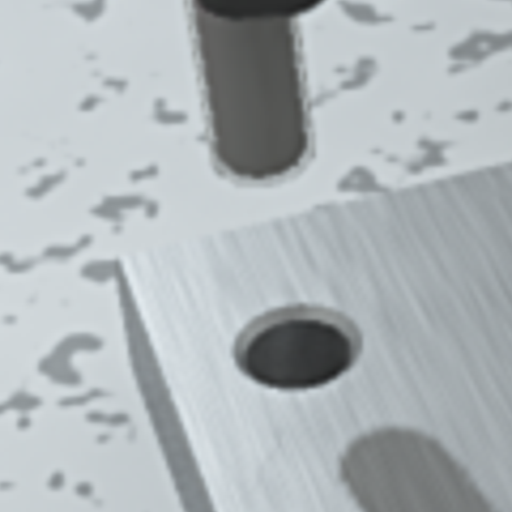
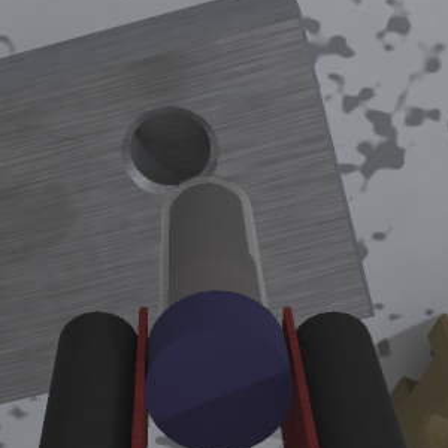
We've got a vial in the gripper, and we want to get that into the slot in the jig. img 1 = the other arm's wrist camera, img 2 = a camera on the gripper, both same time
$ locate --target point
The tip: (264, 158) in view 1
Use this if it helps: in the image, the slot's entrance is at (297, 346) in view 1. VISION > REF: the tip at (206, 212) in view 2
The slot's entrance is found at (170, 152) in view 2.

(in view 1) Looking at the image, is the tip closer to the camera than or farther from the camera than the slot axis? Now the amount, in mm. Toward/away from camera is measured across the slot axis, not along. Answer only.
farther, 5 mm
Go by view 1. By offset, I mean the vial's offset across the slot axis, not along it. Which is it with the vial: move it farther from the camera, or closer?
Move it closer to the camera, 5 mm.
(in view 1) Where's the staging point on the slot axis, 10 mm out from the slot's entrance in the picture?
(290, 284)
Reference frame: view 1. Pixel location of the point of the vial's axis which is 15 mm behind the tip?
(248, 53)
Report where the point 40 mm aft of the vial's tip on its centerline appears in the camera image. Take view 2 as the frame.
(218, 380)
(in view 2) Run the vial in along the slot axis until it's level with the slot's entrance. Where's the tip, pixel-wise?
(202, 142)
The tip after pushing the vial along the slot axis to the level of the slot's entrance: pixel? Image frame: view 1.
(283, 319)
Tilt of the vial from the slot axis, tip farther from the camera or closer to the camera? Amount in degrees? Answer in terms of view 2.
farther, 1°
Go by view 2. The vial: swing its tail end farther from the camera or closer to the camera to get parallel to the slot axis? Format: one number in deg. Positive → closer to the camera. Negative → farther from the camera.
-1
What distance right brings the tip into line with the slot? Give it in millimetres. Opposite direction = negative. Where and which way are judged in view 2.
-5
